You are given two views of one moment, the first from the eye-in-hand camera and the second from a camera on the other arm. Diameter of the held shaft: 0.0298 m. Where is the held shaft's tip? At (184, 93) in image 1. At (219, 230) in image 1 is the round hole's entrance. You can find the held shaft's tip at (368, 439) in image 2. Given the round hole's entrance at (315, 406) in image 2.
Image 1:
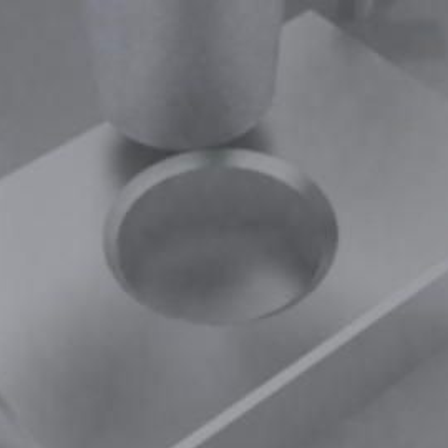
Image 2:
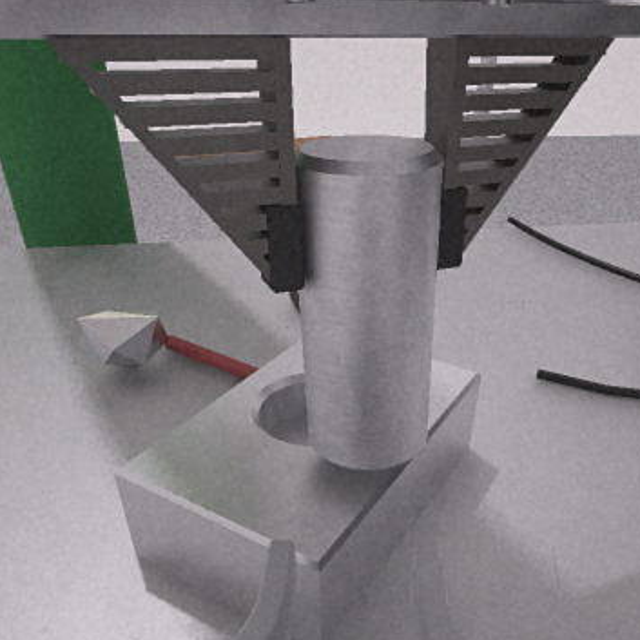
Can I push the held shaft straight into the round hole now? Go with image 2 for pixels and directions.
No. Swing the held shaft's tail end 2 deg right and 2 deg to the near side, pivoting on its tip. Move the held shaft 1.41 cm left and 2.22 cm to the far side. Then slide it straight in.

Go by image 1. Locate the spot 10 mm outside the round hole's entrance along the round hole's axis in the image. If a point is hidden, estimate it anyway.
(219, 183)

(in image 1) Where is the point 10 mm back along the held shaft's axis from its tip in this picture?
(184, 41)

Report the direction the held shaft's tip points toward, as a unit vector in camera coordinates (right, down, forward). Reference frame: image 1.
[0.05, 0.47, 0.88]

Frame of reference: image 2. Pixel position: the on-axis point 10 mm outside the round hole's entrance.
(315, 376)

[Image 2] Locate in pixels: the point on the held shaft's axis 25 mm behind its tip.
(367, 351)

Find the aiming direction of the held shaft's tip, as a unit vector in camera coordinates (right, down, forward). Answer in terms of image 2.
[0.00, 0.82, 0.57]

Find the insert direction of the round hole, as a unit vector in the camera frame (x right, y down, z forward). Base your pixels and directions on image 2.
[-0.04, 0.80, 0.60]

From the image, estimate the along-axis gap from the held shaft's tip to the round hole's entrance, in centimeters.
0.54

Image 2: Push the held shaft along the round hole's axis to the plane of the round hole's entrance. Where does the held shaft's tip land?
(367, 456)

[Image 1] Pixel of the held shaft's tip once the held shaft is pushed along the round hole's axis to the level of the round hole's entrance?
(185, 119)

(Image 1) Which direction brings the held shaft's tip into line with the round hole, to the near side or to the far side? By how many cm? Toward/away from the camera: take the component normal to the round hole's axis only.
2.58 cm to the near side

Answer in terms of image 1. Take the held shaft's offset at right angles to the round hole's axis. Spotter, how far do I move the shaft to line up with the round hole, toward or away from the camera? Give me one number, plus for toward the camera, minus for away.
+25.8 mm
